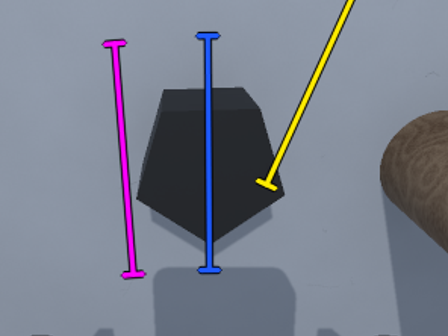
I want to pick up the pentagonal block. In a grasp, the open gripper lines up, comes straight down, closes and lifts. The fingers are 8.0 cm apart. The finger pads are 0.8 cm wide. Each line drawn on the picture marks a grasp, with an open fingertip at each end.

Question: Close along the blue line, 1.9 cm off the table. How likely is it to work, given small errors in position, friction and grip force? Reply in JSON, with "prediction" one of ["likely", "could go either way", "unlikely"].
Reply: {"prediction": "likely"}
